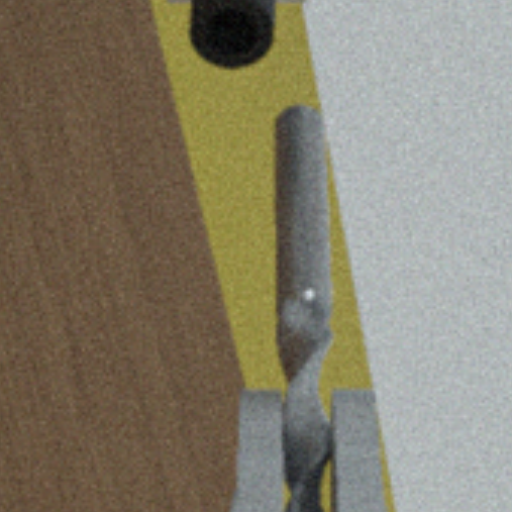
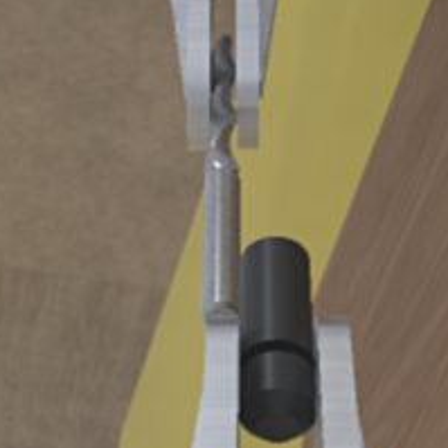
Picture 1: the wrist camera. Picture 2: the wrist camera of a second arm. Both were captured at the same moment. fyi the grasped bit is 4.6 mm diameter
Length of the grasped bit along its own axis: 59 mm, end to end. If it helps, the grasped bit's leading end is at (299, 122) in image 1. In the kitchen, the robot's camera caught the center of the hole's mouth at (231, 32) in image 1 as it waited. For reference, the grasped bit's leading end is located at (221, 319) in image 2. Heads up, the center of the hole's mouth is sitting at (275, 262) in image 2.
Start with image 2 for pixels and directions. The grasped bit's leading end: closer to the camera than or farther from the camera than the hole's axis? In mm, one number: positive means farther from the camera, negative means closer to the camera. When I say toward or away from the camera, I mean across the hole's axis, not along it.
9.2
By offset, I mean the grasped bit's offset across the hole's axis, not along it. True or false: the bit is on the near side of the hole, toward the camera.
False
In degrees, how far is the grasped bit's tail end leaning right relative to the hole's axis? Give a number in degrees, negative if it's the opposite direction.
-0.7
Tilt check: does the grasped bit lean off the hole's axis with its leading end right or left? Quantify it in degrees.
0.7° right
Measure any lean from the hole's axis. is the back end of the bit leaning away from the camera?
yes
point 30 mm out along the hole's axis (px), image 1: (221, 238)
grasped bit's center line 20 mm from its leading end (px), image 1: (302, 263)
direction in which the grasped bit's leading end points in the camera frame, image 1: [-0.01, -0.62, 0.78]
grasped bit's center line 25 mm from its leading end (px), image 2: (222, 186)
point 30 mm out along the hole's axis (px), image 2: (273, 102)
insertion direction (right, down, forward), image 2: [0.00, 0.61, -0.79]
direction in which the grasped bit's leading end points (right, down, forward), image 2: [0.01, 0.59, -0.81]
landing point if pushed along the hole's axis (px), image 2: (221, 323)
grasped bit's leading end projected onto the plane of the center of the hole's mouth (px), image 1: (299, 118)
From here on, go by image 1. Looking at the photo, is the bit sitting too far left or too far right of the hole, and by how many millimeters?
Too far right, 6.3 mm
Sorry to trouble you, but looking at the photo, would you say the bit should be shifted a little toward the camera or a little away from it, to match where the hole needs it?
toward
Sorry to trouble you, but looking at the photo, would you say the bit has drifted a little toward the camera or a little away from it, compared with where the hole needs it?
away
